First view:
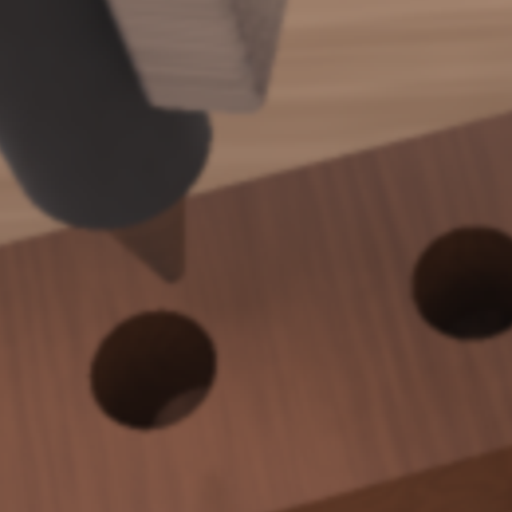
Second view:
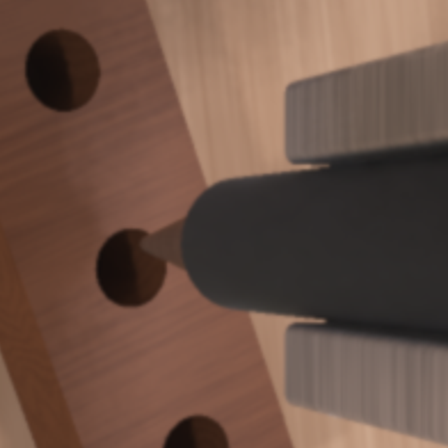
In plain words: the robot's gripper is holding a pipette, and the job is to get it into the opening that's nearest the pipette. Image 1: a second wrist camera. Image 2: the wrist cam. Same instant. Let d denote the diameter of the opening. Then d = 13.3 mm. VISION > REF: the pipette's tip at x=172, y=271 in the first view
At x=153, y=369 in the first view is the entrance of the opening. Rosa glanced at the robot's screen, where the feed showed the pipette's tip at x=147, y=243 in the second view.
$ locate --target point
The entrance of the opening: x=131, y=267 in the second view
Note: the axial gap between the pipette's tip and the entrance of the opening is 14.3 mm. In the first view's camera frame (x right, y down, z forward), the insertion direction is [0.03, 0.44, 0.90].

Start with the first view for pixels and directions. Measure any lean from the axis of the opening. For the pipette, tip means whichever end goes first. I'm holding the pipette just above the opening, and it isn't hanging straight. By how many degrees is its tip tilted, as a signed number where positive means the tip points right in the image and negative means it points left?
-1.9°

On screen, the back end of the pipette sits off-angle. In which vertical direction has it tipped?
Up

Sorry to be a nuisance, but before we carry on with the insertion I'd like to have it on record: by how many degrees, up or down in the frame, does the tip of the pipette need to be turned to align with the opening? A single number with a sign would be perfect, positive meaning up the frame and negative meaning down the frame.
+2.1°

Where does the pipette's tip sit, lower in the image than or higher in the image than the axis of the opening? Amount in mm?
Higher, 4.6 mm

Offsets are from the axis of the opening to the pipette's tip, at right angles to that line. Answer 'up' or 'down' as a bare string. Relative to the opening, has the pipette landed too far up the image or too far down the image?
up

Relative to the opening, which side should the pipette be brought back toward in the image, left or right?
Left

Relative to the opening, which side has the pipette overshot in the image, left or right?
Right
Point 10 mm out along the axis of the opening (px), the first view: x=128, y=333
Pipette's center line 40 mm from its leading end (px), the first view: x=66, y=41
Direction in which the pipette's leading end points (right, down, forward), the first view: [0.00, 0.48, 0.88]
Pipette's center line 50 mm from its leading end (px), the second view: x=380, y=243
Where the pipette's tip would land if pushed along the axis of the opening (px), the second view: x=103, y=241
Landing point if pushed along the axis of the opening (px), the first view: x=204, y=326
